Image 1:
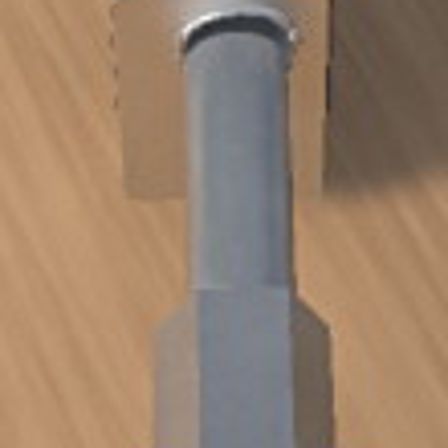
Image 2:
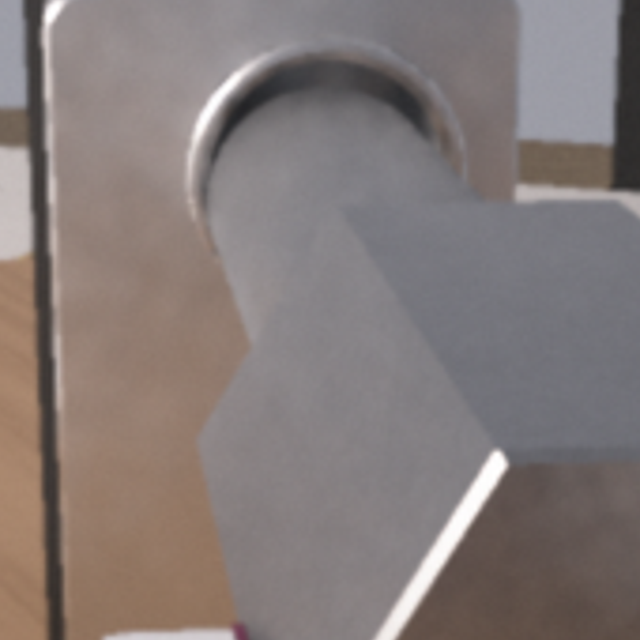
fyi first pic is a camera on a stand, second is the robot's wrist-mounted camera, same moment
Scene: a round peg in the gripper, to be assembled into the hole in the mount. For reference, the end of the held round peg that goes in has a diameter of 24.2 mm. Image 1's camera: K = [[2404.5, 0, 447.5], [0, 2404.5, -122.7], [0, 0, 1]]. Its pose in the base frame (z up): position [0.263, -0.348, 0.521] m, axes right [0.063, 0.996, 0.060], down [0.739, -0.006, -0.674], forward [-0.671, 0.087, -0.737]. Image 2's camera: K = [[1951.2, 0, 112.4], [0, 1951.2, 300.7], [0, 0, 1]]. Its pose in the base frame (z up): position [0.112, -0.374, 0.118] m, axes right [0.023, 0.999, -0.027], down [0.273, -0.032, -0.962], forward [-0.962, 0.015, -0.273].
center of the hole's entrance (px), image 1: (239, 51)
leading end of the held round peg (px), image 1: (235, 64)
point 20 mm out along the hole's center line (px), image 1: (240, 119)
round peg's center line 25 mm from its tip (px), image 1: (238, 151)
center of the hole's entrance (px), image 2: (327, 178)
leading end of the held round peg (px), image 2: (322, 200)
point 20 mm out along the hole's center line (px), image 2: (354, 222)
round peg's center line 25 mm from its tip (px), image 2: (360, 260)
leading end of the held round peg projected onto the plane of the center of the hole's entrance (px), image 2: (319, 195)
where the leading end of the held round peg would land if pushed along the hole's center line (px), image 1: (235, 56)

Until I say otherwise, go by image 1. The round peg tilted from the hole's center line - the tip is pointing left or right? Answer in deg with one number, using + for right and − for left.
-1

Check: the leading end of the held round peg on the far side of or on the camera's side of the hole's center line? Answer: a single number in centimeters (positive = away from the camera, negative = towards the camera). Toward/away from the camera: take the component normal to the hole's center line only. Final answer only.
0.18

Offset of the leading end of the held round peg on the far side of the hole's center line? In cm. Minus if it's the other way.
0.18

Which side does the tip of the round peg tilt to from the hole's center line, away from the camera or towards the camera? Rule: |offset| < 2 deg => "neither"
neither

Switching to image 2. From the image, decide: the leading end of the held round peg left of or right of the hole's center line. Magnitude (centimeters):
0.08 cm left

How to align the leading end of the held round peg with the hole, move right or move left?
right
